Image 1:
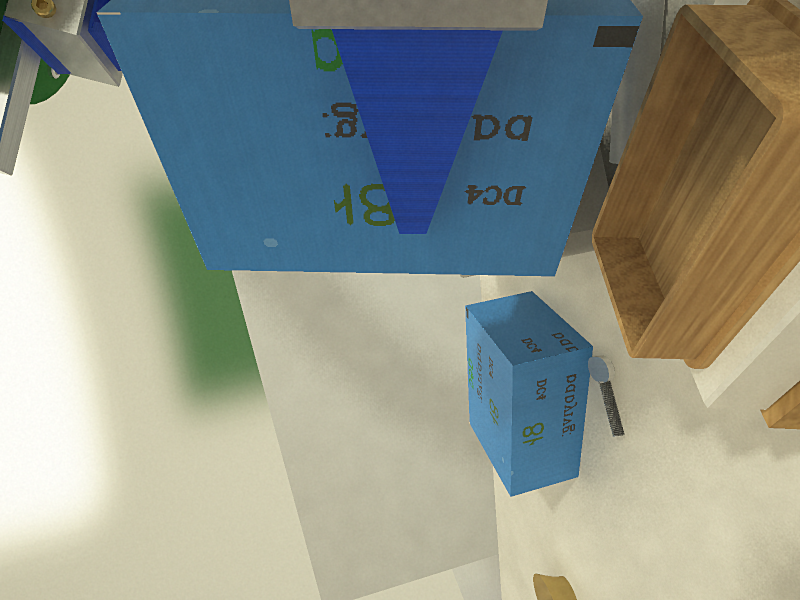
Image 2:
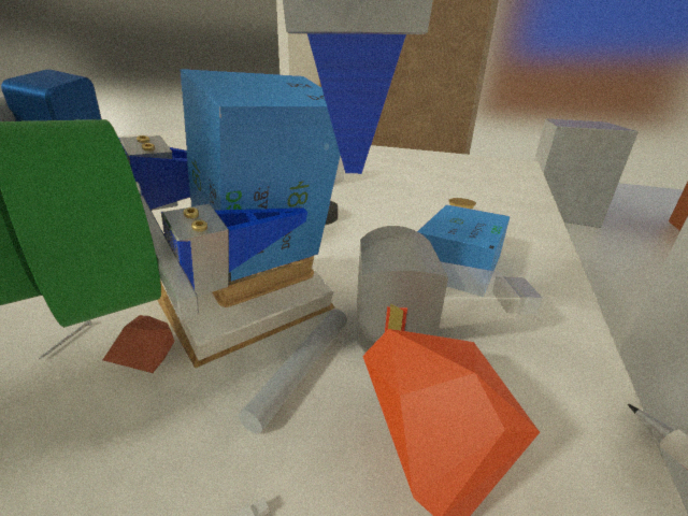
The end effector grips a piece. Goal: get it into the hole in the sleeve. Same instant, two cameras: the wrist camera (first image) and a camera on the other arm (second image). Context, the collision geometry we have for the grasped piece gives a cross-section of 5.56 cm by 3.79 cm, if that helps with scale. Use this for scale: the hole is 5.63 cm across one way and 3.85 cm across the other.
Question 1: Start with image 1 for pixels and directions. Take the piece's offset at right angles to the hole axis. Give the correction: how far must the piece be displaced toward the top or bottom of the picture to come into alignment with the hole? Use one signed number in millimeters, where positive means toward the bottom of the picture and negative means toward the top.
+15 mm
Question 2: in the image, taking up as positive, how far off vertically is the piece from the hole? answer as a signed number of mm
+15 mm
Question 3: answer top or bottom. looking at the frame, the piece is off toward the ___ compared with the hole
top
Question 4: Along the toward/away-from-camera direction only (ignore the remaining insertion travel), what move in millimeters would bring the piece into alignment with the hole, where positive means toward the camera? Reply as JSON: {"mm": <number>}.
{"mm": 8}
